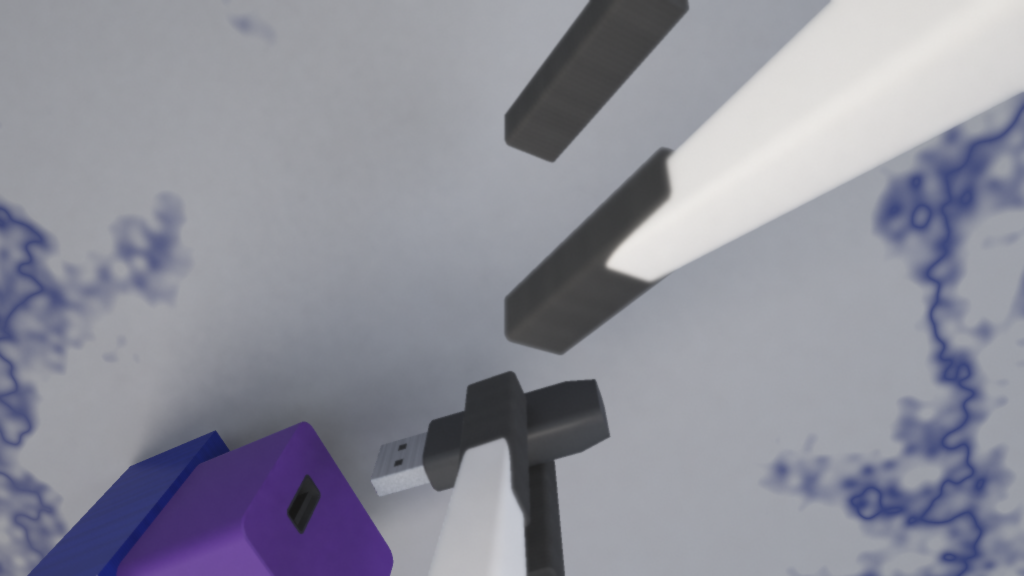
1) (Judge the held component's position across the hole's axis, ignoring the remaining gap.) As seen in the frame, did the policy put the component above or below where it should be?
Above
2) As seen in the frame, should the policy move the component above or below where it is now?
Below
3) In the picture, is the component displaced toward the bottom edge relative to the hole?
No
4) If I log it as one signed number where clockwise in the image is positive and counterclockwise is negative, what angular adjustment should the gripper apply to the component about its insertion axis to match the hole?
4°
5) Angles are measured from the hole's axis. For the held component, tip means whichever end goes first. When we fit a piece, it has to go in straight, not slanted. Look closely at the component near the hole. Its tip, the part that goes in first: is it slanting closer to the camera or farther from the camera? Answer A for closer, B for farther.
A
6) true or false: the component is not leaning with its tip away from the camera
true
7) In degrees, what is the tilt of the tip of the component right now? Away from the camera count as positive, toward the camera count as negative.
-4°
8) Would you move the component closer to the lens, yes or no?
Yes
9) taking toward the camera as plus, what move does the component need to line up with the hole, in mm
+1.5 mm
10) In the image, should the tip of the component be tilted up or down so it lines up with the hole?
down
